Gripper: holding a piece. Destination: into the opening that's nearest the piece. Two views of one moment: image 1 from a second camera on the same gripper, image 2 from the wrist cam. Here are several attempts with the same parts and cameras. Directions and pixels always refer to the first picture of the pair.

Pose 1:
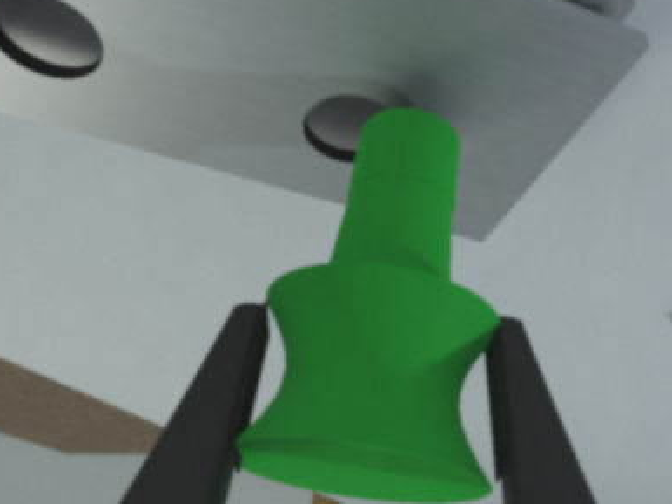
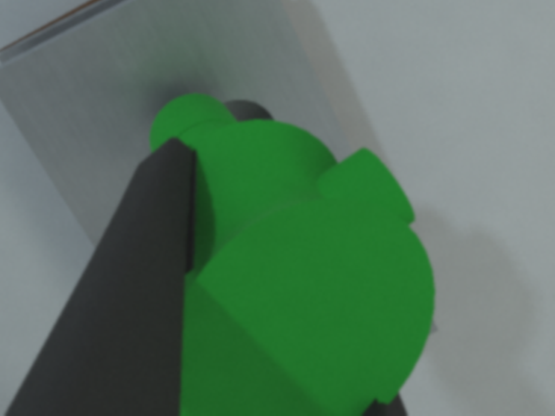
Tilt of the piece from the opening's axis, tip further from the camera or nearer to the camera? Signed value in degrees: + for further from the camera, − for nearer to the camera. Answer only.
-7

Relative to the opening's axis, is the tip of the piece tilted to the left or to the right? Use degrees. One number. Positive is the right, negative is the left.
5

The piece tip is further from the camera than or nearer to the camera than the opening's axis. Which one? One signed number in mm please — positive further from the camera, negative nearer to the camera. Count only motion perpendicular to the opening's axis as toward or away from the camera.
-6.3
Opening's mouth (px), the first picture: [351, 130]
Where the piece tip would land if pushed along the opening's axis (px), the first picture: [411, 118]
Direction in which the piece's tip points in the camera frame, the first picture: [0.11, -0.80, 0.59]
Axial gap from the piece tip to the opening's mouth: 7.2 mm

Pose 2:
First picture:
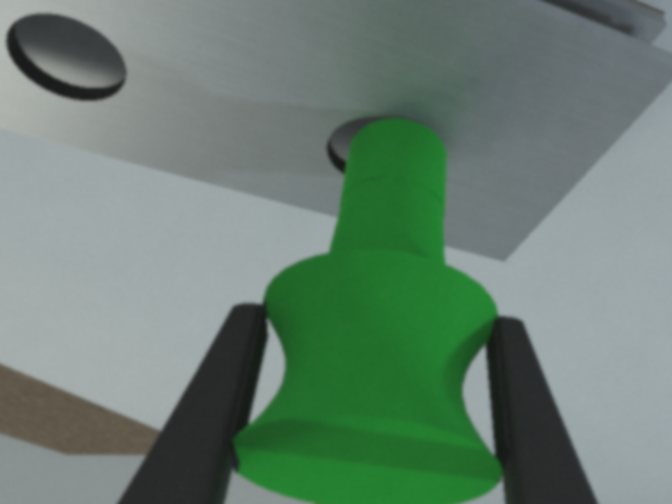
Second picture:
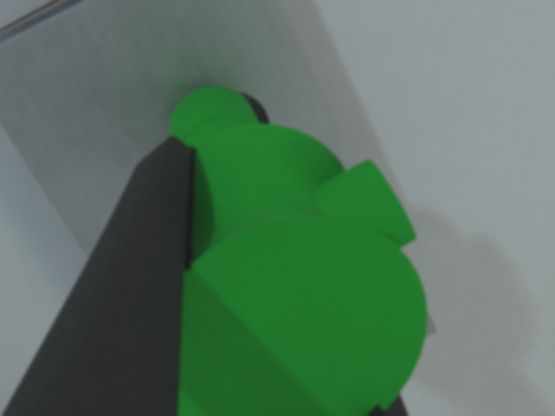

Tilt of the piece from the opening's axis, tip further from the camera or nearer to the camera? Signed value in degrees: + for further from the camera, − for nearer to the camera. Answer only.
0

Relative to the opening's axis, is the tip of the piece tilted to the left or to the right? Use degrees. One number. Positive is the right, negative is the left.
2

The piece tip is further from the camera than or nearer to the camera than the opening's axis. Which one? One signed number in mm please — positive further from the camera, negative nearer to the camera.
-1.4
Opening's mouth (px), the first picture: [376, 152]
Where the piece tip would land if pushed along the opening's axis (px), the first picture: [398, 150]
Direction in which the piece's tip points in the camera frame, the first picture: [0.04, -0.73, 0.68]
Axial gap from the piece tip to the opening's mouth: 0.6 mm

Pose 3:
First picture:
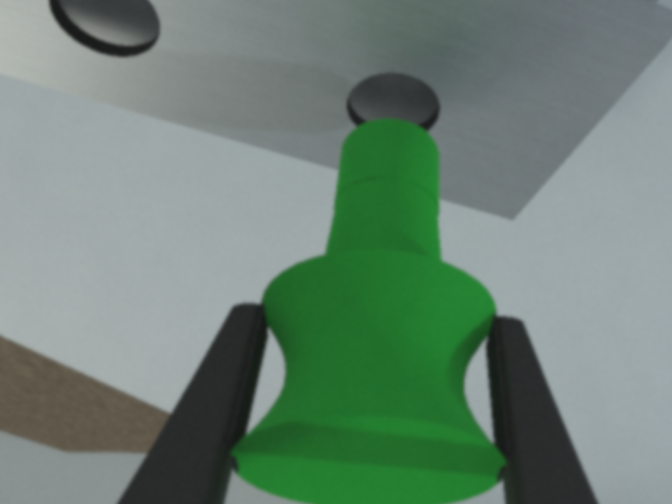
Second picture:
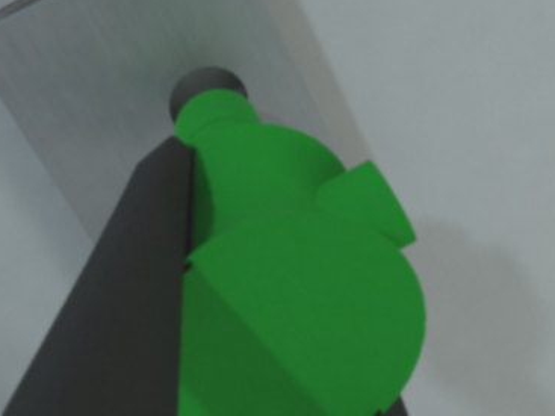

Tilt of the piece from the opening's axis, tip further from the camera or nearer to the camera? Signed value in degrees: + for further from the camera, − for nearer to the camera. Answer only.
0

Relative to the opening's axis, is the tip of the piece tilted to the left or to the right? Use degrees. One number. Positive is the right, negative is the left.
0

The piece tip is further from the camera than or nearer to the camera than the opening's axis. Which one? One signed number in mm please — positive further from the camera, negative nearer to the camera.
0.0
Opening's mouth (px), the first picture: [393, 108]
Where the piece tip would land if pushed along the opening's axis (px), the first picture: [393, 108]
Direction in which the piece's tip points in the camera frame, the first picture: [0.01, -0.73, 0.68]
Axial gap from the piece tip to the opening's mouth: 16.0 mm

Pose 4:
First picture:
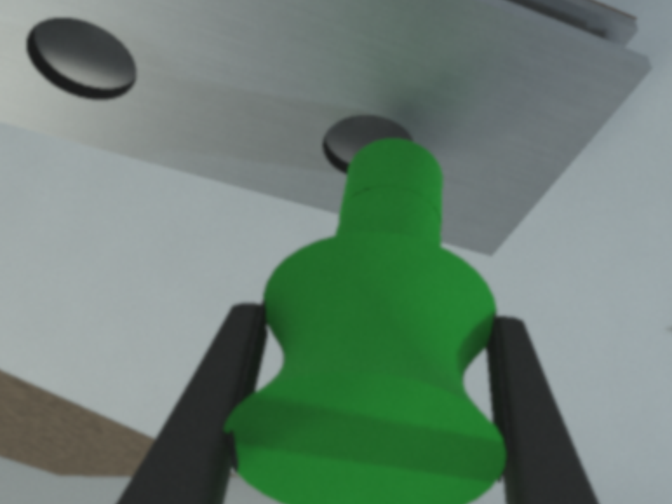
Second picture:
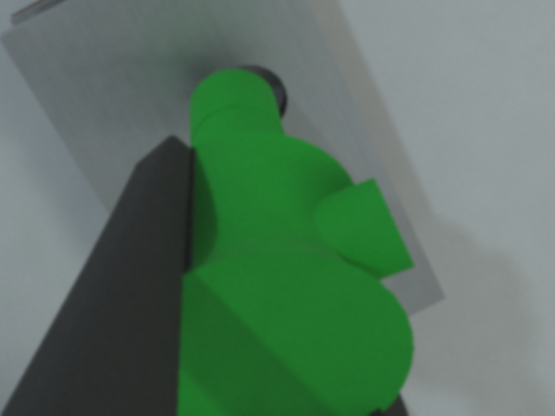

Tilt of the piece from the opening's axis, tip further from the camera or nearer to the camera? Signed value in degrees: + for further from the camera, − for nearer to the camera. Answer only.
8

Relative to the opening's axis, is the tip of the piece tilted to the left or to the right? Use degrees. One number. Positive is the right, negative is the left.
2

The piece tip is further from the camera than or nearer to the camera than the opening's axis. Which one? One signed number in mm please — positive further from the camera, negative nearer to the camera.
-1.3
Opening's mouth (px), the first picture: [368, 149]
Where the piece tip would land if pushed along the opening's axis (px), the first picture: [397, 147]
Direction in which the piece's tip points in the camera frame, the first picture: [0.03, -0.60, 0.80]
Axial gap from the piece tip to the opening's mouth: 10.0 mm

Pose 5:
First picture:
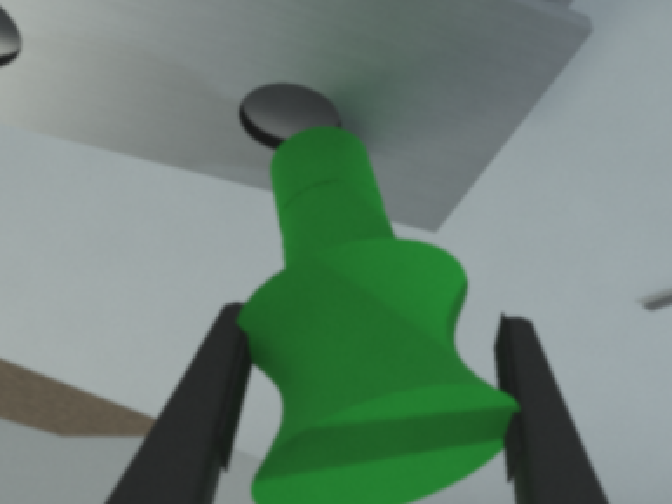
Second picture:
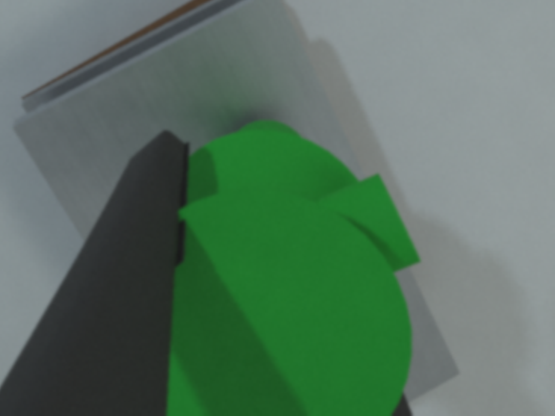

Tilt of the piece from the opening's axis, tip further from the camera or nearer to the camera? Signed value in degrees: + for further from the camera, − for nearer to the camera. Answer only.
8

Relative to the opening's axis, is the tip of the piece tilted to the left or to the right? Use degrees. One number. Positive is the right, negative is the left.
-15

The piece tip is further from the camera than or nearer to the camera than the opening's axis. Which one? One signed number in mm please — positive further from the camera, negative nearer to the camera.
7.2
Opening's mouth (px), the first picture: [290, 120]
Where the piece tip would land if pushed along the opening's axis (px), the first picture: [321, 144]
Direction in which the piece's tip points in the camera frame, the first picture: [-0.28, -0.67, 0.68]
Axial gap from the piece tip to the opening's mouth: 5.9 mm

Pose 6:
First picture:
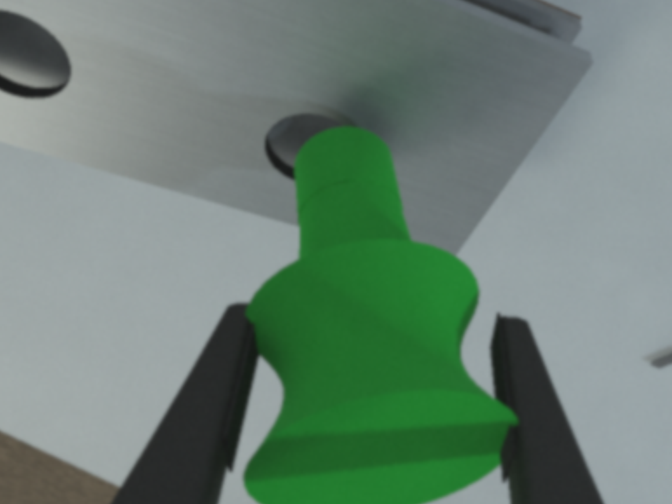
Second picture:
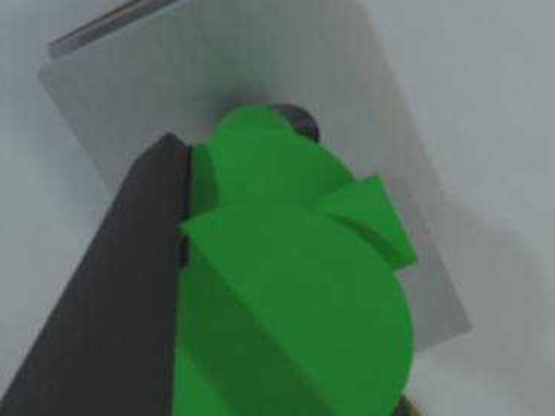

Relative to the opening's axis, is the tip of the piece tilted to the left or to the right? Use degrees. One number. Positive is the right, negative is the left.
-11

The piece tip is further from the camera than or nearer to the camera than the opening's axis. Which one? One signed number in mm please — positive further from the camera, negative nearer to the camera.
-5.0
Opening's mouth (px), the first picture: [312, 150]
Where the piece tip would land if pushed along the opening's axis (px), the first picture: [346, 142]
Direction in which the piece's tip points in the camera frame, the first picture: [-0.19, -0.67, 0.71]
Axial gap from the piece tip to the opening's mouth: 7.7 mm
